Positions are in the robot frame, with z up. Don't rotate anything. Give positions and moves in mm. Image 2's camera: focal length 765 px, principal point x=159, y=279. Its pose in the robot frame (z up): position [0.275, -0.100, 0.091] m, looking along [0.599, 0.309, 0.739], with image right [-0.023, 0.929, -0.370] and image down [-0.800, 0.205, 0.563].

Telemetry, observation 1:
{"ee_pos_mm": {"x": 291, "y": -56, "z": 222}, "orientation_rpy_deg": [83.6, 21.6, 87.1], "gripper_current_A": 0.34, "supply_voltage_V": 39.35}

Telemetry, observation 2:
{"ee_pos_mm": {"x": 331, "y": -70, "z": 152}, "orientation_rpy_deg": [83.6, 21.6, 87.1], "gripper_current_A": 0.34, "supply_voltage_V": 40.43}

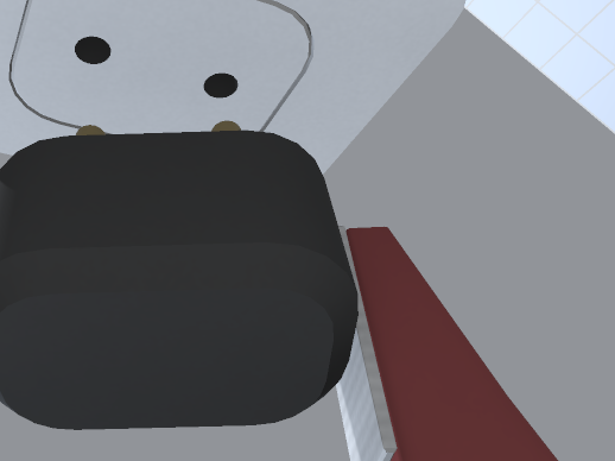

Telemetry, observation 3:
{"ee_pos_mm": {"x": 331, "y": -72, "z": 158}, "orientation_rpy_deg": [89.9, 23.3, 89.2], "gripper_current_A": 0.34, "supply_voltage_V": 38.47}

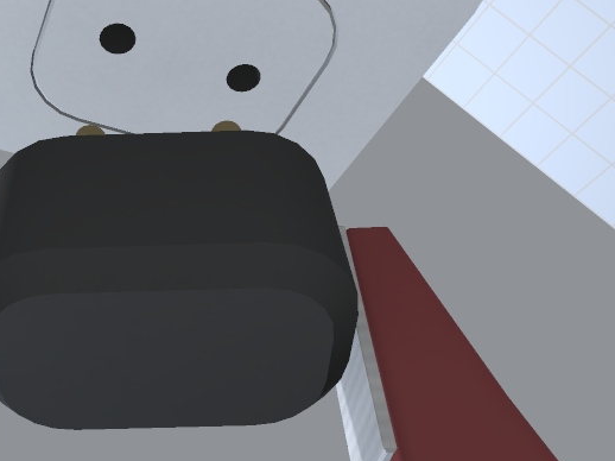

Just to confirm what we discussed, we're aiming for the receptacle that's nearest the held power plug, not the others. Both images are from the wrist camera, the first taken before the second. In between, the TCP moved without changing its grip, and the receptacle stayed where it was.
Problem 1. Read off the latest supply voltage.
38.47 V

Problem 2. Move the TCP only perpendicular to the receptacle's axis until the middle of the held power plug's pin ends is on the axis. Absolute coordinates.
{"x": 331, "y": -71, "z": 150}

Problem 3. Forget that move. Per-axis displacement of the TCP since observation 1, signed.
{"x": 40, "y": -16, "z": -64}
